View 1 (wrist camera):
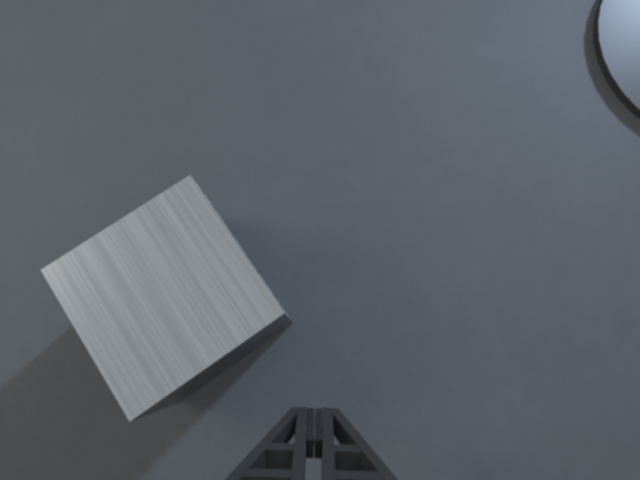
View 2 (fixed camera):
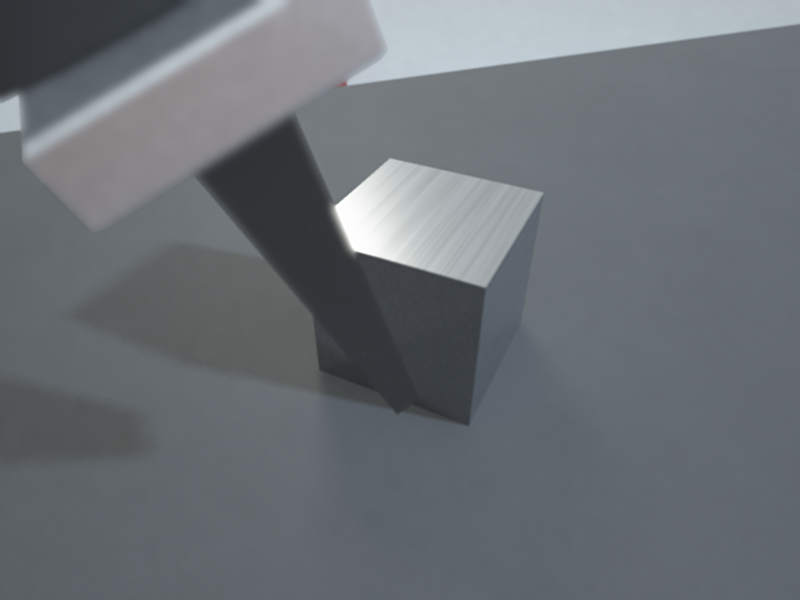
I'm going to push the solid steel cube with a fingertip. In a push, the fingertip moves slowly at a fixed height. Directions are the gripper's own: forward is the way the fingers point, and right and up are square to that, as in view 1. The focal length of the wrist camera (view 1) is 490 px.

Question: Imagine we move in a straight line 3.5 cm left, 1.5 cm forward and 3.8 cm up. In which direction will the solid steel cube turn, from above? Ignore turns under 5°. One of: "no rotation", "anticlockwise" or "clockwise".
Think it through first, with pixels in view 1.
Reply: The push goes from [314, 416] to [202, 268].
In view 1, it goes mostly up.
The center of mass is at [184, 300]. Projected to the push's height, it's at [172, 295].
The push's line passes right of the center of mass.
Pushing up, right of the center of mass, turns it counterclockwise.
Answer: anticlockwise

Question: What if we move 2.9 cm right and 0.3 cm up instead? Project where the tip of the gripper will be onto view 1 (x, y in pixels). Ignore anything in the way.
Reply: [418, 409]

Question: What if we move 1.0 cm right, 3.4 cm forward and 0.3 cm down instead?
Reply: [343, 376]

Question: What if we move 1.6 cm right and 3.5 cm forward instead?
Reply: [361, 365]
